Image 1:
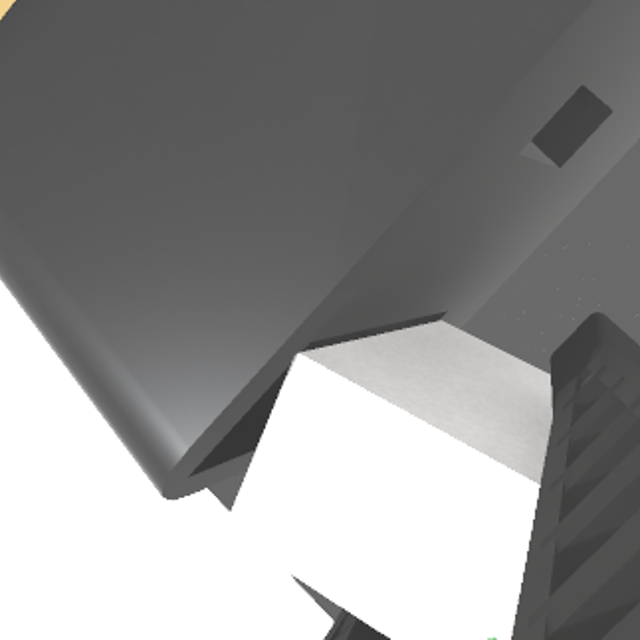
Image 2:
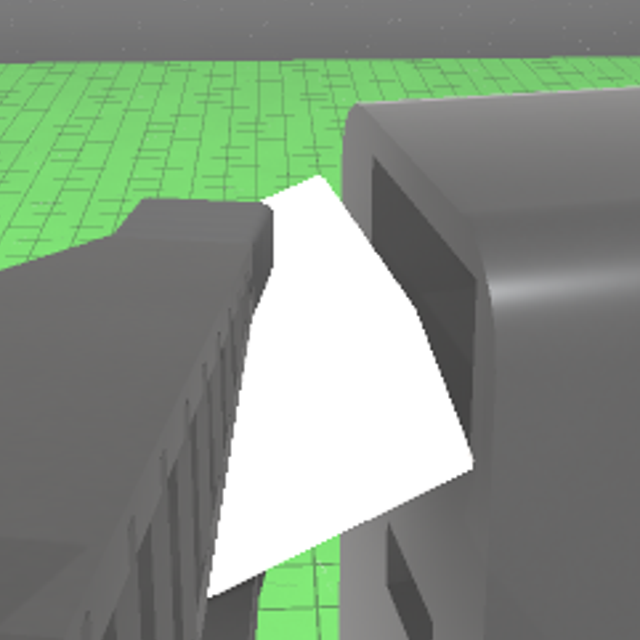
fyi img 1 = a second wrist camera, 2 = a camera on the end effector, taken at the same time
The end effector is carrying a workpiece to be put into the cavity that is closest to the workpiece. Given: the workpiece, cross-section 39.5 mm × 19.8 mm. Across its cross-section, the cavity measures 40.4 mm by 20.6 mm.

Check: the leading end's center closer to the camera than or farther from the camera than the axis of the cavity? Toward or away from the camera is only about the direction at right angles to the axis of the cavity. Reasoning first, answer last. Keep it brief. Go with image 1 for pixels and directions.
Image 1: leading end at x=349, y=405, cavity at x=338, y=380
Image 2: leading end at x=390, y=303, cavity at x=415, y=290
Let g be the gap along the axis, d the offset away from image 1's camera, and s the offset to the right in image 1
s ≈ -1.0 mm
In image 1 it looks 3.1 mm out along the axis: 0.98 g + 0.22 d = 3.1
In image 2 it looks 1.2 mm across the axis (down is positive): -0.79 d + 0.61 s = 1.2
Solving: g = 3.7 mm, d = -2.3 mm
Final answer: closer
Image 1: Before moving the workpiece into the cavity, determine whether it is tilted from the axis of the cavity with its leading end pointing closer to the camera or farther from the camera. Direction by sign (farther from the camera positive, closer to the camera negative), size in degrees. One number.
10
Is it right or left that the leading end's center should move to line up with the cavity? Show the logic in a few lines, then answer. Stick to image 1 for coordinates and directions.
Leading end at x=349, y=405, cavity at x=338, y=380
Gap along the axis ≈ 3.7 mm
Pushed straight in, it lands at x=330, y=383
Its miss has a component of 8.0 px left
Scale that way ≈ 8.35 px/mm
Offset = 8.0 / 8.35 = 1.0 mm
Final answer: right
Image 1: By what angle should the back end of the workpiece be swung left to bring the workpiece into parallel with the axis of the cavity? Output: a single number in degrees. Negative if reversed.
18
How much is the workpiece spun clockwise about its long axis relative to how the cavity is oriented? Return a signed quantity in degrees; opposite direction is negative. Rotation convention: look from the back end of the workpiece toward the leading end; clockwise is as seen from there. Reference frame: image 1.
0
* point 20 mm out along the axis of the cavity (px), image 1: x=444, y=504
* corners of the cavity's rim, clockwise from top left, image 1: x=310, y=342, x=448, y=311, x=358, y=407, x=186, y=478
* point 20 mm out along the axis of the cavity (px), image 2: x=245, y=307
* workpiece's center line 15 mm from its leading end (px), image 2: x=270, y=359
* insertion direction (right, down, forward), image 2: [0.97, -0.06, 0.23]
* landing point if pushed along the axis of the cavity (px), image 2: x=421, y=300
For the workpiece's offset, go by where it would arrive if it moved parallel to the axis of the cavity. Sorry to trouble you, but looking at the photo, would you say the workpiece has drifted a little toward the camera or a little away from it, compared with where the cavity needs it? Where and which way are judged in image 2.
toward
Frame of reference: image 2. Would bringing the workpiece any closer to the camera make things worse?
Yes
